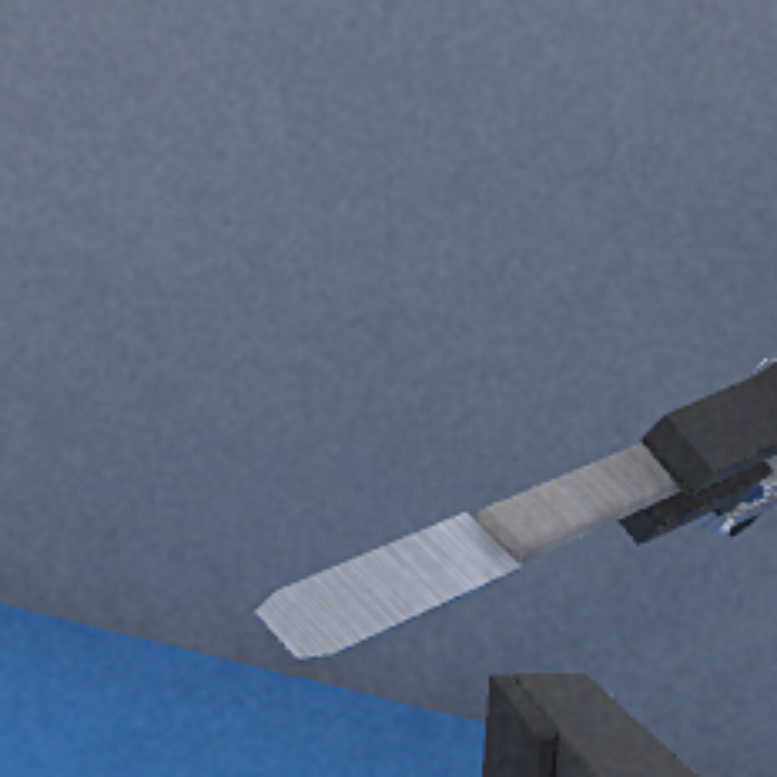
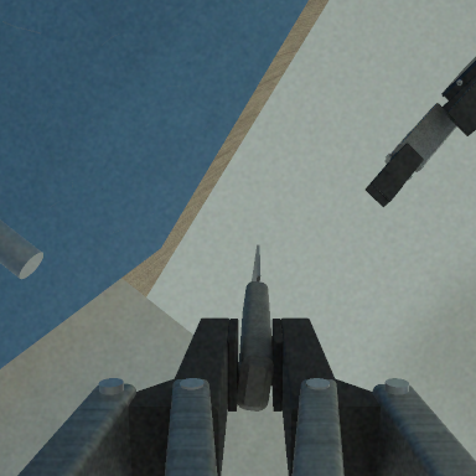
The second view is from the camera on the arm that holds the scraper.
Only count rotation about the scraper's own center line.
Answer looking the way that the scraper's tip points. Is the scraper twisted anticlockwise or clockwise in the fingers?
Clockwise
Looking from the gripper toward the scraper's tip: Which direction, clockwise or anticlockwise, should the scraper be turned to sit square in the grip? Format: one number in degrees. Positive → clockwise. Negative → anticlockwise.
-8
